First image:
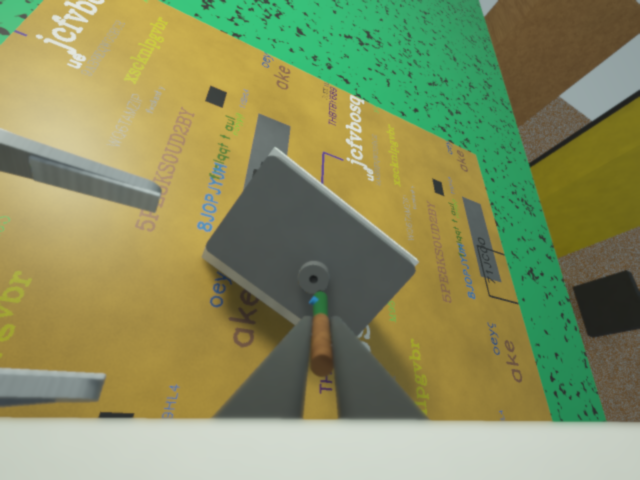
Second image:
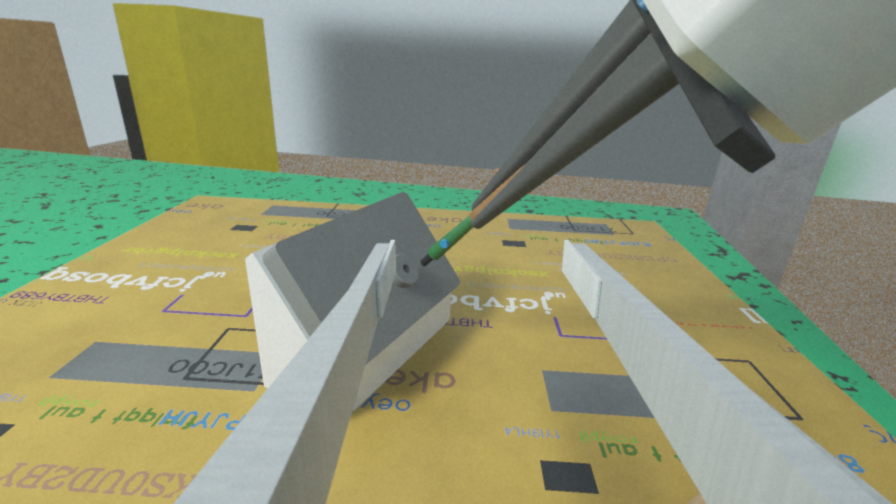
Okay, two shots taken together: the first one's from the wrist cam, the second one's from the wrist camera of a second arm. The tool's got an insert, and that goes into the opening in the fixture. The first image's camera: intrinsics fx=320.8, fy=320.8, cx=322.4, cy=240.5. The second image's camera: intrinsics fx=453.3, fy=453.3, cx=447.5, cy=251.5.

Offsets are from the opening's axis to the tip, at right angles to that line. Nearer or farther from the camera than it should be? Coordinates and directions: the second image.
farther

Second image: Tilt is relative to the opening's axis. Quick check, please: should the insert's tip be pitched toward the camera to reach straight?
Yes

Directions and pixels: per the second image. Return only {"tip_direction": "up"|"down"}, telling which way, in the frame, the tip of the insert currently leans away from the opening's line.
{"tip_direction": "down"}
